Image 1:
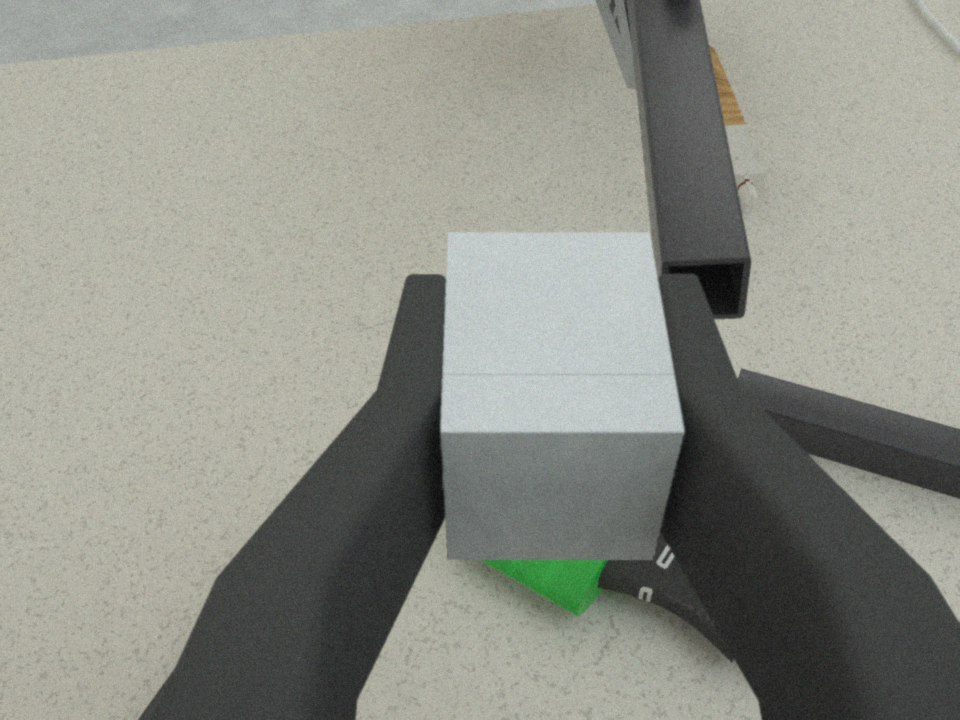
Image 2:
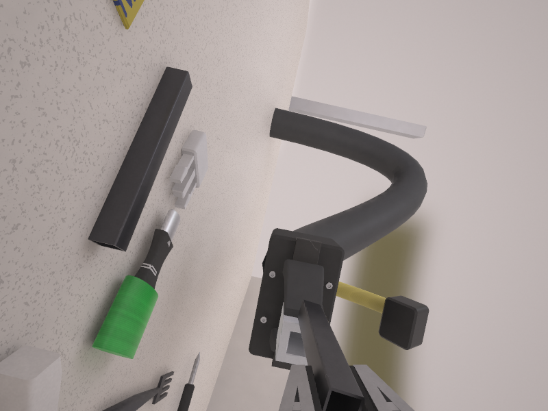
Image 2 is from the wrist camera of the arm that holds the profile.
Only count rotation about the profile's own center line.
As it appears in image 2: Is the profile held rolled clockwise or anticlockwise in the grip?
clockwise

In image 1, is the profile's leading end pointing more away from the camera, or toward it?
toward
